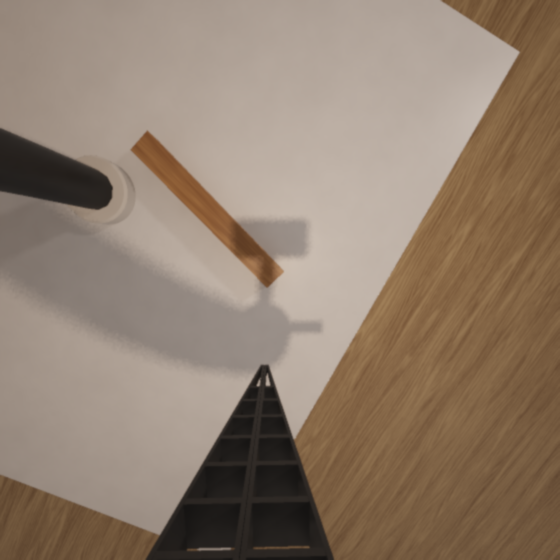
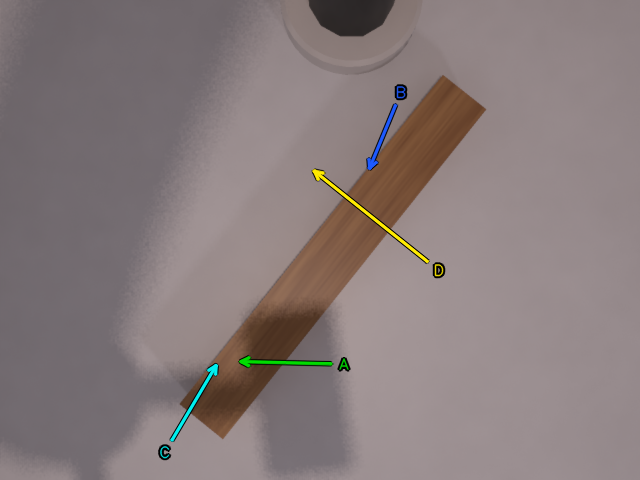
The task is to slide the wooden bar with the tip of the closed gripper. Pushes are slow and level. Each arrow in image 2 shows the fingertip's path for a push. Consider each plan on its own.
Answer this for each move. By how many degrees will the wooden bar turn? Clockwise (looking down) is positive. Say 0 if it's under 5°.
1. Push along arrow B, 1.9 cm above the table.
0
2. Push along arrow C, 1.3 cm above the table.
0
